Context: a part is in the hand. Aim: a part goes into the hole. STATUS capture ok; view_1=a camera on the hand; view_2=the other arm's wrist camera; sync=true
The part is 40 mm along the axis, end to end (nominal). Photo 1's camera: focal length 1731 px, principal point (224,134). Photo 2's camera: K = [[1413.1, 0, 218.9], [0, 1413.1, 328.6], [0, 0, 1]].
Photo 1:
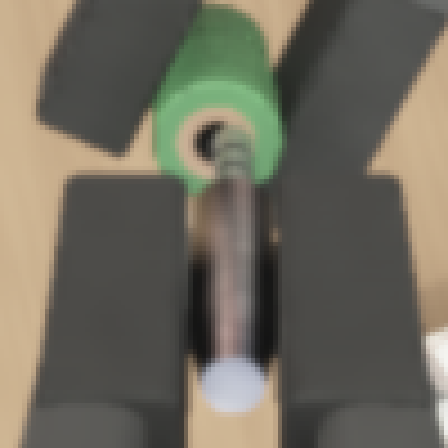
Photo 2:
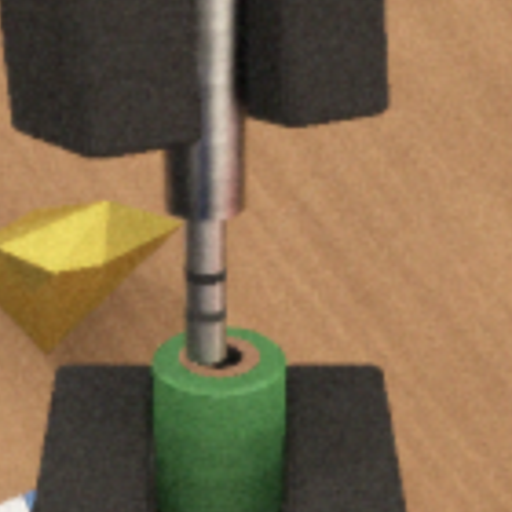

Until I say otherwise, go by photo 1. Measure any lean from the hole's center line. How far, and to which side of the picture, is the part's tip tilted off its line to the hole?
2° to the right

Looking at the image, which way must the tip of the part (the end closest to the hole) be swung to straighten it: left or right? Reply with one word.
left

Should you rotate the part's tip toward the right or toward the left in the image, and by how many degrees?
Toward the left, 2°

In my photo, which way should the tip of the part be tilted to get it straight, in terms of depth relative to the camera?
Away from the camera

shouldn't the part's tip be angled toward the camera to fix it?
no

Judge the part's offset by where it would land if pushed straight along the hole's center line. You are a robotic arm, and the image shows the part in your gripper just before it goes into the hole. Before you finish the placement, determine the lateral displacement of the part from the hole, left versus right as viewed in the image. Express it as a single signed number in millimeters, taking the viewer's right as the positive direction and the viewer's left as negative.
+1.5 mm
